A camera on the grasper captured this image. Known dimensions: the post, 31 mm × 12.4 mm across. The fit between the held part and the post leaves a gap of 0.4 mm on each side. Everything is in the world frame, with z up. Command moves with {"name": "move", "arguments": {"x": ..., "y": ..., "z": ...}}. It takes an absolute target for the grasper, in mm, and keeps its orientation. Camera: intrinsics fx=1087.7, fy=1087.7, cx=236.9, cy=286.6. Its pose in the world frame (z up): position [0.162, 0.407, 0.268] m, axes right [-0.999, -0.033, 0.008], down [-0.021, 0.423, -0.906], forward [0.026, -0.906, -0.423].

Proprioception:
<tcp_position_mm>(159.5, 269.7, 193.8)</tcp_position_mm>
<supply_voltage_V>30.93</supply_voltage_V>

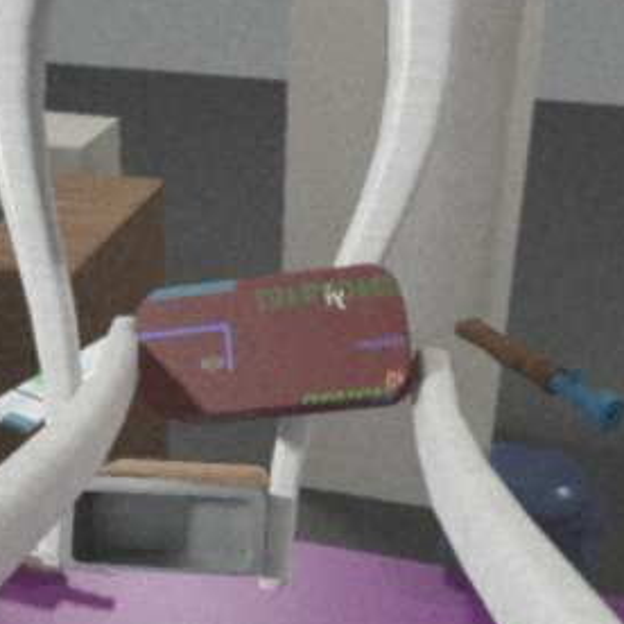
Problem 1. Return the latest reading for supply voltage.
30.93 V
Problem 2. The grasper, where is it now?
(159.5, 269.7, 193.8)
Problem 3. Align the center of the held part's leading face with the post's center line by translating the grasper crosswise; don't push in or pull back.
{"name": "move", "arguments": {"x": 177.9, "y": 283.3, "z": 171.1}}
